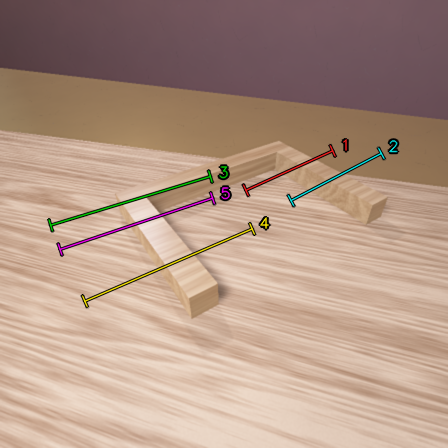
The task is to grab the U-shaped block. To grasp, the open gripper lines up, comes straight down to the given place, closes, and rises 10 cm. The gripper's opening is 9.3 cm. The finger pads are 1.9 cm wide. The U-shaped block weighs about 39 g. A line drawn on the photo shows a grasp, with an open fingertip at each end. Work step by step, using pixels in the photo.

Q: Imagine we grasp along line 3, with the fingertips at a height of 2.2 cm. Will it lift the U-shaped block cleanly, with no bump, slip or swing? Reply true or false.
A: Open fingertips: (50, 225) and (210, 176)
Way in: clear.
Between the pads: nothing. They close 0.7 cm short of it.
Answer: false
